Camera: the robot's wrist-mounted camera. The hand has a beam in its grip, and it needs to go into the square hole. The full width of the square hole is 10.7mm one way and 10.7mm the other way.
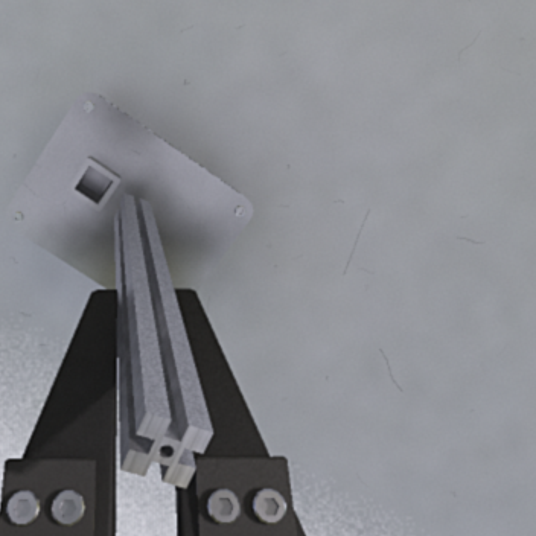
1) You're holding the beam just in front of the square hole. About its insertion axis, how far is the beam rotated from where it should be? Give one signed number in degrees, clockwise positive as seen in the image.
-14°
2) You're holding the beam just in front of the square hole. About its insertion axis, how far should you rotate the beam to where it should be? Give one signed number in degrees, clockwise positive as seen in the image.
+14°
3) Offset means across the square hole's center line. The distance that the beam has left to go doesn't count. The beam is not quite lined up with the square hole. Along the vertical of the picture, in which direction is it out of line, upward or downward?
Downward
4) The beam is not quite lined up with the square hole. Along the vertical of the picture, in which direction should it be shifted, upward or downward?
Upward
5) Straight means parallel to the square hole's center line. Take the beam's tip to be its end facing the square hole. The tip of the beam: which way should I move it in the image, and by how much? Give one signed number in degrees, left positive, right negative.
-2°
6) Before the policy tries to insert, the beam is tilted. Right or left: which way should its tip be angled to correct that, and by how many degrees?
Right, 2 degrees
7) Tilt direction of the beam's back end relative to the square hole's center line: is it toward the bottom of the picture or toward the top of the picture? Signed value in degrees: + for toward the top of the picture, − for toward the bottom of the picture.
-5
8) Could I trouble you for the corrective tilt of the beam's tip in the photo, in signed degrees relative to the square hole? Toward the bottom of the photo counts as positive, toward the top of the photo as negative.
+5°
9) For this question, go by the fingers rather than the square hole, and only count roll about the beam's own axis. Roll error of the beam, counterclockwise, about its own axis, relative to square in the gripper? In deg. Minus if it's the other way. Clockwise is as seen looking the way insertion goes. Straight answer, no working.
-22
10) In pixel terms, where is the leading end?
(132,210)
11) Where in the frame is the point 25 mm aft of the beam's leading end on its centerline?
(134,230)
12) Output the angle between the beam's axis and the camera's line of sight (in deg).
15°
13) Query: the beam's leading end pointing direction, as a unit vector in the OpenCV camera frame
[-0.05, -0.31, 0.95]
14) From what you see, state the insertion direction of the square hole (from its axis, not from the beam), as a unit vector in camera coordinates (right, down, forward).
[-0.01, -0.23, 0.97]
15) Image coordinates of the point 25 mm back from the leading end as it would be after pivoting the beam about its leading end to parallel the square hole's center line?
(131,224)
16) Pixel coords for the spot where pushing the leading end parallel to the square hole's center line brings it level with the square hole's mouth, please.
(132,205)
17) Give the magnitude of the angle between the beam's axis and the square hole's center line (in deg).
5°
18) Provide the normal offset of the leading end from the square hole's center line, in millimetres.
16.3 mm
